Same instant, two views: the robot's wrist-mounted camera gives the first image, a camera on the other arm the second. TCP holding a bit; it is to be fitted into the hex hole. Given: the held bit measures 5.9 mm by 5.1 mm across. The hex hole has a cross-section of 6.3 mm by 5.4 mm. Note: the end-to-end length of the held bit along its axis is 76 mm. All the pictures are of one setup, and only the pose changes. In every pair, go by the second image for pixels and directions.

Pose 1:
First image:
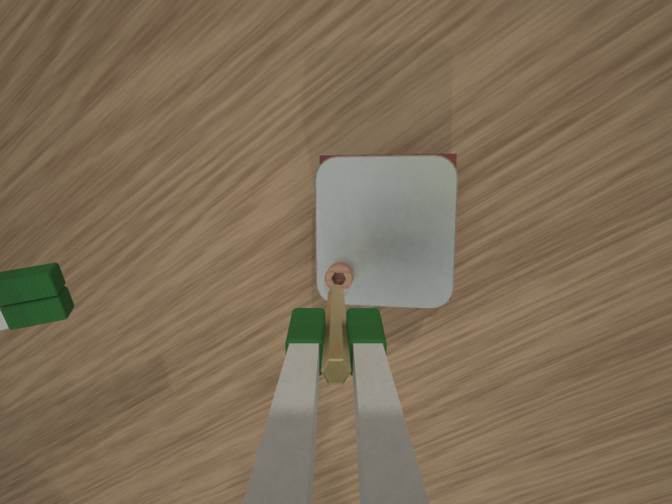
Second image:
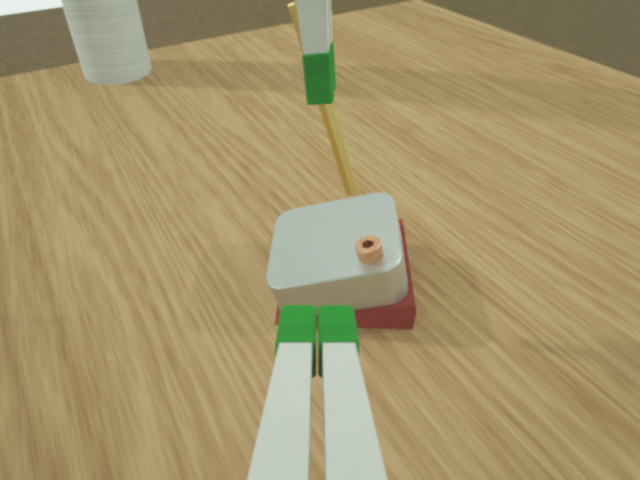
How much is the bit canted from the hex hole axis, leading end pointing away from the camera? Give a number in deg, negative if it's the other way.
-8
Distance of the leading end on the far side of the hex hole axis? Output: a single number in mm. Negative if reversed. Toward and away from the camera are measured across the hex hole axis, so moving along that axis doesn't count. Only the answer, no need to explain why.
3.0
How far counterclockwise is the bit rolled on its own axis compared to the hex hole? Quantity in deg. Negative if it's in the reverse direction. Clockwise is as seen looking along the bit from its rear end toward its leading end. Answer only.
0
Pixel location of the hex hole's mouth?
[367, 243]

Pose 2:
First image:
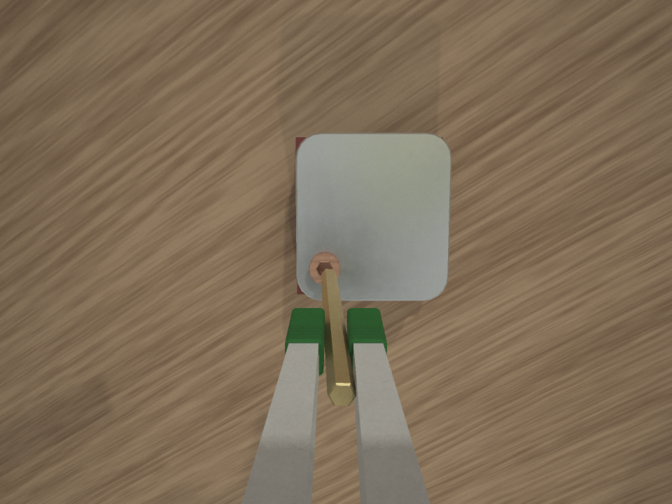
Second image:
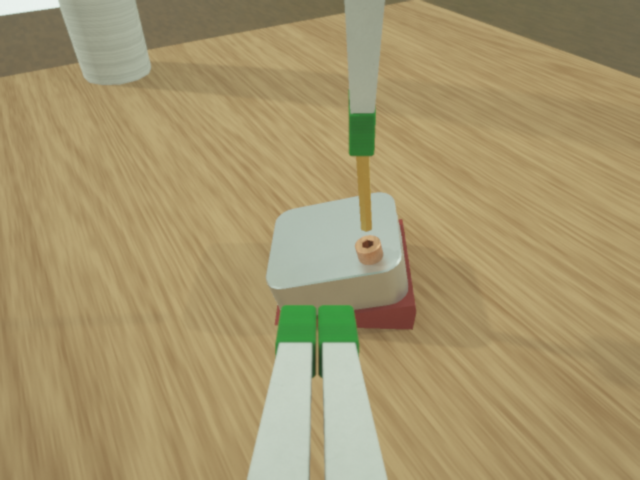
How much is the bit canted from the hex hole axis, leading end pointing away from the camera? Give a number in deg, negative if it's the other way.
-2
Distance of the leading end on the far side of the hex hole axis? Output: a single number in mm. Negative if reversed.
1.6
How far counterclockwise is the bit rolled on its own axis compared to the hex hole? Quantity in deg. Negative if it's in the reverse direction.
-4
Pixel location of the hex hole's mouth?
[367, 243]

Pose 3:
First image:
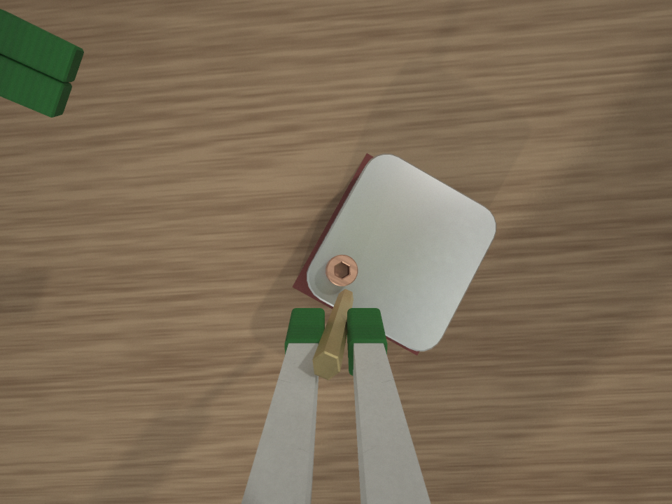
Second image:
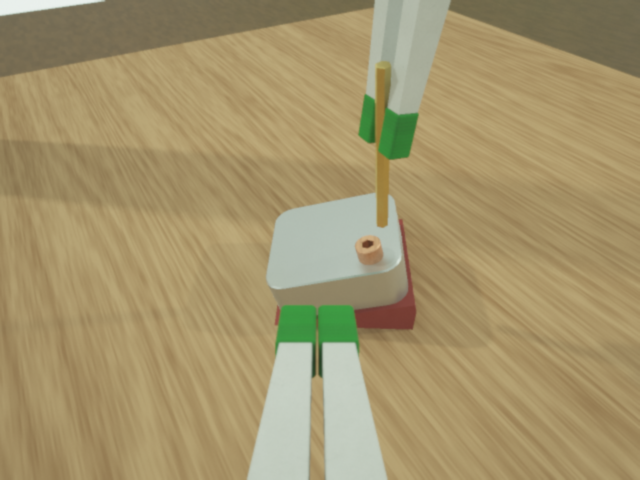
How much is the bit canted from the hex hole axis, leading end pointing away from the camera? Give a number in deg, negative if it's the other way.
6
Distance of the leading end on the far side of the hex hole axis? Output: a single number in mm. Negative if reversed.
4.5
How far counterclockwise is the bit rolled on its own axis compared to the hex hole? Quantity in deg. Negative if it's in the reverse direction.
6
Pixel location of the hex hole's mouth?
[367, 243]

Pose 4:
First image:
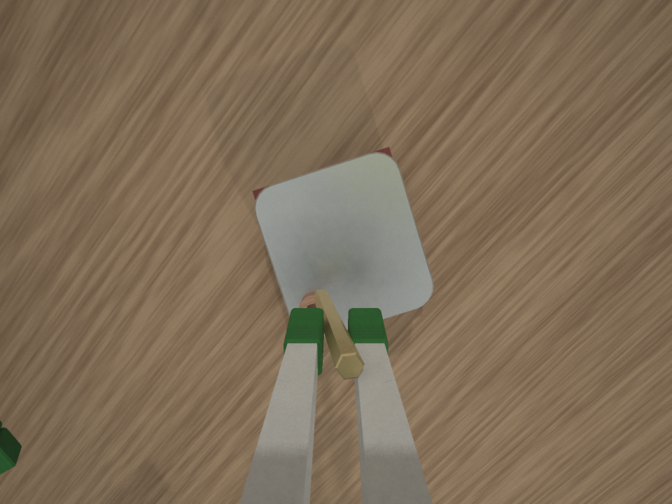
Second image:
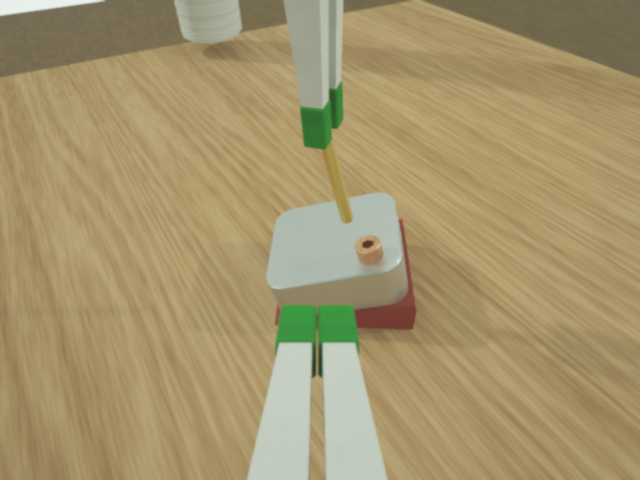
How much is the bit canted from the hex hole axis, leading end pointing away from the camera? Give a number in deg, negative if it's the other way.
-6
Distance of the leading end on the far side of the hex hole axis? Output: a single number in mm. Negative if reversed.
6.7
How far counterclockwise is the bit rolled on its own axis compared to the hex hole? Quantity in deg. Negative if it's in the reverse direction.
-12
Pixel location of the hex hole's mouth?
[367, 243]
